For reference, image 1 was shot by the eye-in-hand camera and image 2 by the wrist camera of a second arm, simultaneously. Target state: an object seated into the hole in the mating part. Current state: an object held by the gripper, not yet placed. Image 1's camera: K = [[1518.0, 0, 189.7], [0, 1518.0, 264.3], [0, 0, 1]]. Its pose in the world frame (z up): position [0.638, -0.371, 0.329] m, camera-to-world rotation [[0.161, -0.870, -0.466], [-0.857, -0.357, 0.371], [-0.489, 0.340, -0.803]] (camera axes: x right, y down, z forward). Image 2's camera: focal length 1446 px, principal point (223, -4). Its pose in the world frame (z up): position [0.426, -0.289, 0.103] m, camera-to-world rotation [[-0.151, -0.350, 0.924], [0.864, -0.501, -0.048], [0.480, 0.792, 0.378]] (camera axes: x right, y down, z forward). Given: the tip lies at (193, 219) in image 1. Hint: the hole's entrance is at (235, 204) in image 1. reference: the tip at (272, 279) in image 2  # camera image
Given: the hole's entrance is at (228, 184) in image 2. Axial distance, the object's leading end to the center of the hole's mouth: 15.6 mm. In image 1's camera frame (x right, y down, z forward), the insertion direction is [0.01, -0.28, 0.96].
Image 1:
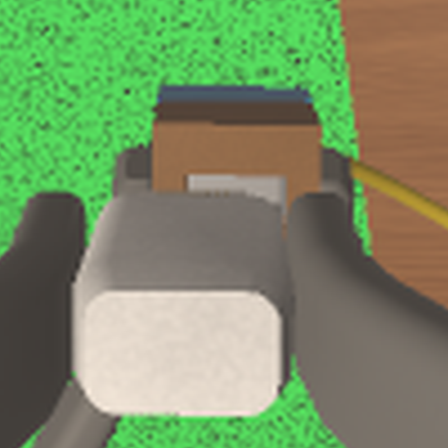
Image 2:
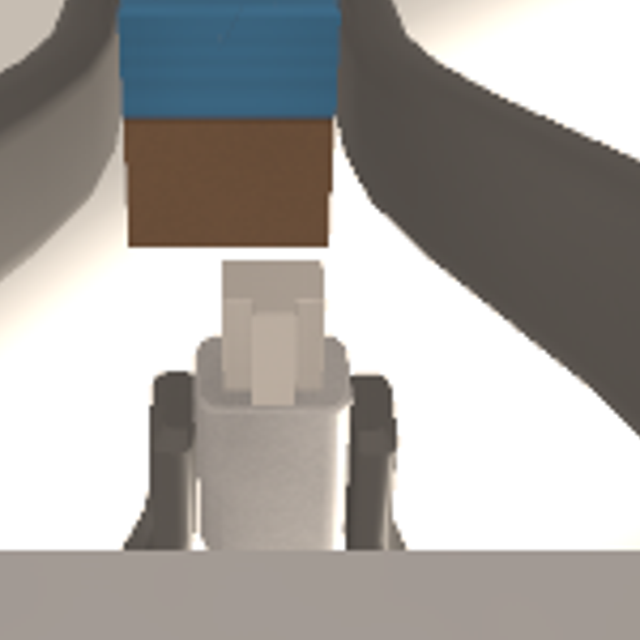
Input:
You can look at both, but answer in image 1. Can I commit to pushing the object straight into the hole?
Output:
No. Move the object 5.0 mm right and 2.1 mm down in the image. Then push it straight in.
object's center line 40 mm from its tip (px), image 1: (183, 326)
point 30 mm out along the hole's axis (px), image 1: (241, 275)
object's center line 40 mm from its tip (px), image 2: (271, 502)
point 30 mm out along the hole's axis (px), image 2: (228, 381)
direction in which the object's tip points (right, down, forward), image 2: [-0.01, -0.83, -0.56]
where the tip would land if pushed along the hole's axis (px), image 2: (275, 172)
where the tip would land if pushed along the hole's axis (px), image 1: (194, 187)
